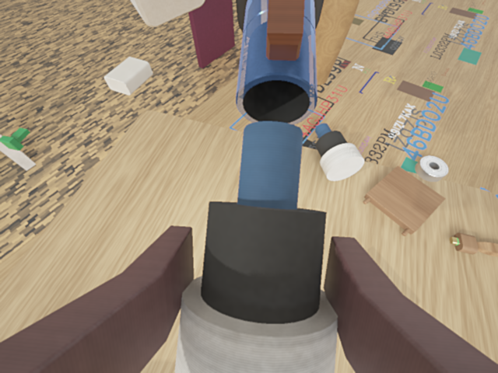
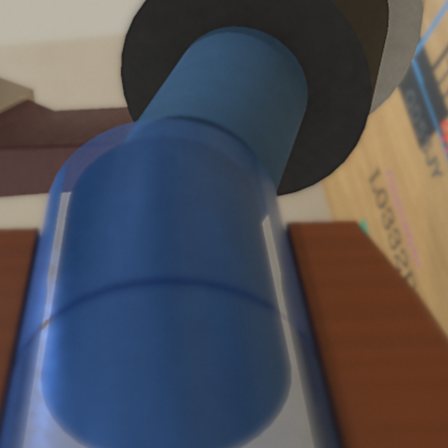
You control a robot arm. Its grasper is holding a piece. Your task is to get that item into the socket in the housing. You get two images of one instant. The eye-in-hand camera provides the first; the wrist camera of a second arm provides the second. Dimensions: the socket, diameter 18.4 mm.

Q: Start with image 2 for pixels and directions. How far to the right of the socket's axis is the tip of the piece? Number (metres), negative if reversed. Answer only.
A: +0.0031

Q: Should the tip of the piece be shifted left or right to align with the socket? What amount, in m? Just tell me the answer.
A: 0.0031 m left

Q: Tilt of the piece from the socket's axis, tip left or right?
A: Left

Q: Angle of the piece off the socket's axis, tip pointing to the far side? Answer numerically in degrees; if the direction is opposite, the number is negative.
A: +1

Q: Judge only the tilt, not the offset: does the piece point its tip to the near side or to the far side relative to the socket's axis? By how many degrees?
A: 1 degree to the far side
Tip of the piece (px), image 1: (273, 130)
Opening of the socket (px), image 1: (275, 105)
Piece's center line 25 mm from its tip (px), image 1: (265, 219)
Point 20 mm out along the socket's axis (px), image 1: (272, 171)
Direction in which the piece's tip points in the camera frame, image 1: [0.09, -1.00, 0.03]
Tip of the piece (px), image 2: (193, 184)
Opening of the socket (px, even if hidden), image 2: (163, 220)
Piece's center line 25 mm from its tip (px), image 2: (247, 78)
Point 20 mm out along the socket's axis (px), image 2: (161, 122)
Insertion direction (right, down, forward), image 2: [0.05, 0.59, -0.81]
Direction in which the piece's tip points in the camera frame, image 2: [-0.27, 0.59, -0.76]
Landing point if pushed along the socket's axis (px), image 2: (195, 217)
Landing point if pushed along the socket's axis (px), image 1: (274, 112)

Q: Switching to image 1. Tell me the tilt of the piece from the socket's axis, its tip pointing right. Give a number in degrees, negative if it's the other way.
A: +2

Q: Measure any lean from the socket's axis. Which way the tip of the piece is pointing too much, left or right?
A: It points too much to the right.
